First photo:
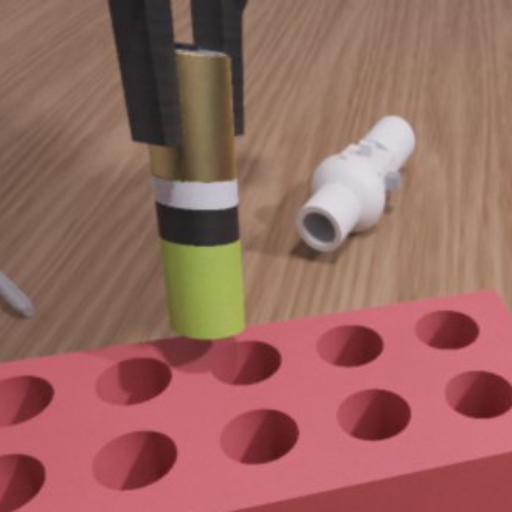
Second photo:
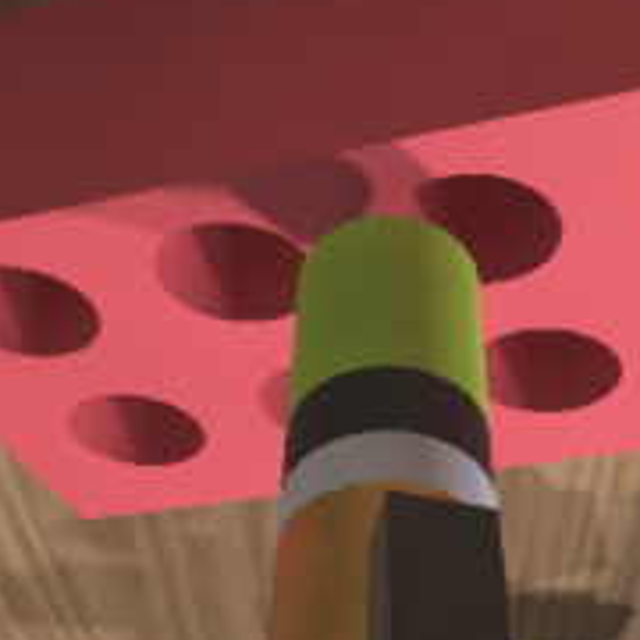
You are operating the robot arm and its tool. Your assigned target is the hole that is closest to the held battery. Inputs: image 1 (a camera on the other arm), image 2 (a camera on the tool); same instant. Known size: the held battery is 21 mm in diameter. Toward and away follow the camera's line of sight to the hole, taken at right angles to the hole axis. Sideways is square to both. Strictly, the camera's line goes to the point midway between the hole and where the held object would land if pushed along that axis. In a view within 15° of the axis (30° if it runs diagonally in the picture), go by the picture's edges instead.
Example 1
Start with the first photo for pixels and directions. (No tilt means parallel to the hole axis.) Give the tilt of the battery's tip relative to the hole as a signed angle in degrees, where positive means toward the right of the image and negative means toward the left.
-10°

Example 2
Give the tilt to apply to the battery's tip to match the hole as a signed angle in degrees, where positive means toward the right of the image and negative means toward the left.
+10°

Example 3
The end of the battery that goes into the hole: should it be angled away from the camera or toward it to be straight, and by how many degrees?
Away from the camera, 14°

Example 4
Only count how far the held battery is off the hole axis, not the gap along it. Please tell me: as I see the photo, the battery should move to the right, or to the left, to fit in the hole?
To the right

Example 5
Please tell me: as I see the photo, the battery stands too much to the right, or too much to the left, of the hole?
Too much to the left

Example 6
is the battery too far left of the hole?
yes

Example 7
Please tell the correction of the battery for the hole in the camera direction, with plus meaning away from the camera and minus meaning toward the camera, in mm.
-6 mm

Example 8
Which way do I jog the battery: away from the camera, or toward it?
toward

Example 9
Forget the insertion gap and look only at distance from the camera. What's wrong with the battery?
Too far from the camera.
